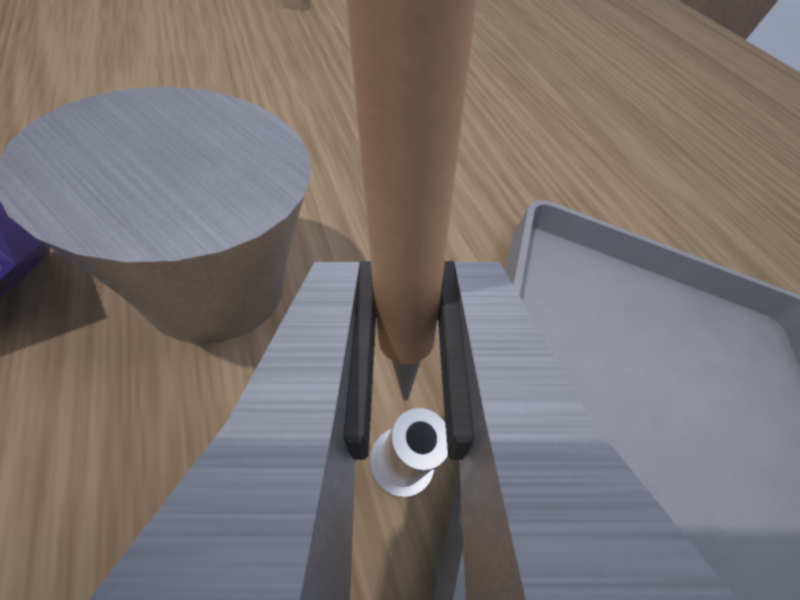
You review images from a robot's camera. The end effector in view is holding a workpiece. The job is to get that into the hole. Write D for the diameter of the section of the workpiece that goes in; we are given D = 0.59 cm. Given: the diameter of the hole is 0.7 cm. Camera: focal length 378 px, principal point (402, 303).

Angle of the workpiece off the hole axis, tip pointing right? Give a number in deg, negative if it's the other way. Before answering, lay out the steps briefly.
Tip at (405, 397)
50 mm back along its center line: (409, 160)
If it were straight, that would be at (520, 186)
The difference has a component of 106.4 px left
At about 11.14 px/mm, that's 106.4 / 11.14 = 9.6 mm
Its top leans asin(9.6 / 50) = 11° that way, so its tip points right
Final answer: 11

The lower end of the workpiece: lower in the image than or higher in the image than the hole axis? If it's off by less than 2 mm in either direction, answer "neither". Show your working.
Tip at (405, 397), hole at (421, 437)
Gap along the axis ≈ 10.9 mm
Pushed straight in, it lands at (395, 416)
Its miss has a component of 19.7 px up in the image
Scale that way ≈ 4.71 px/mm
Offset = 19.7 / 4.71 = 4.2 mm
Final answer: Higher

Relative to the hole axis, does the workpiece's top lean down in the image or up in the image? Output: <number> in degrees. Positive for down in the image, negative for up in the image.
-3

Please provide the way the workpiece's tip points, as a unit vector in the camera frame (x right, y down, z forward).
[0.00, 0.61, 0.79]

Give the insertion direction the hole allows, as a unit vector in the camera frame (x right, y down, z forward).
[-0.19, 0.56, 0.80]
